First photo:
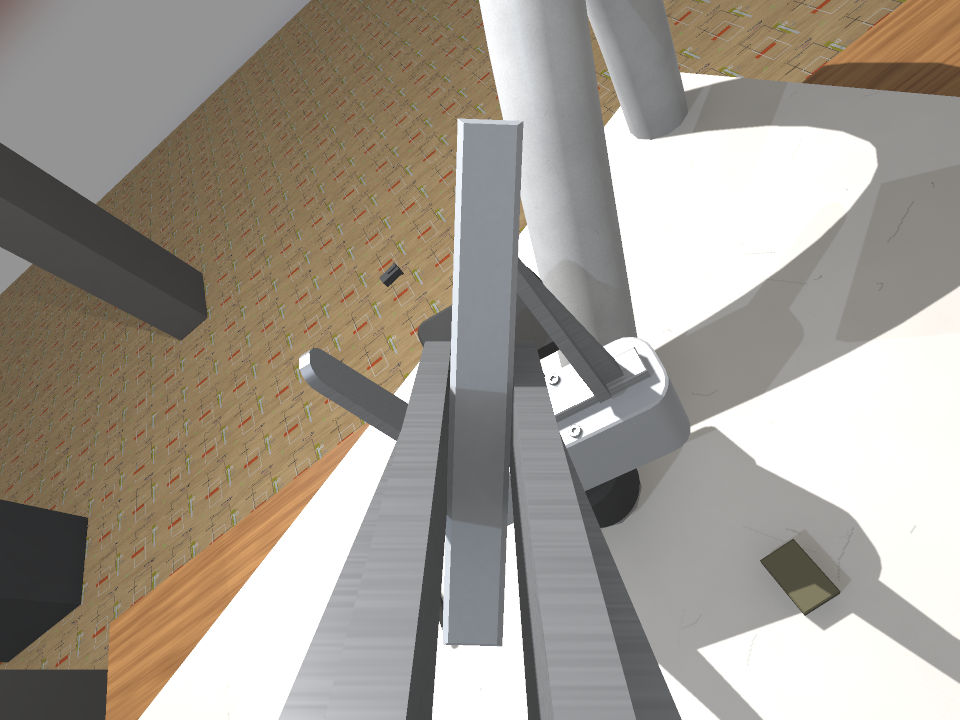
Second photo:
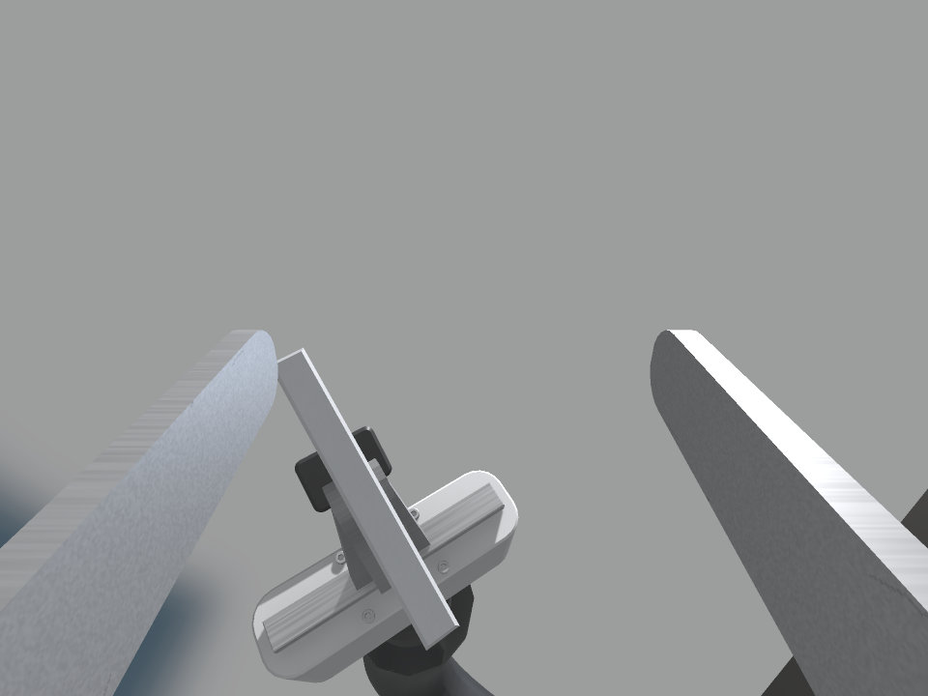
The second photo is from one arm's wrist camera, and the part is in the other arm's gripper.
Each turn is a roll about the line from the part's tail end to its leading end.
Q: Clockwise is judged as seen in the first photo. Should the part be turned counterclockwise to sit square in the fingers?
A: yes
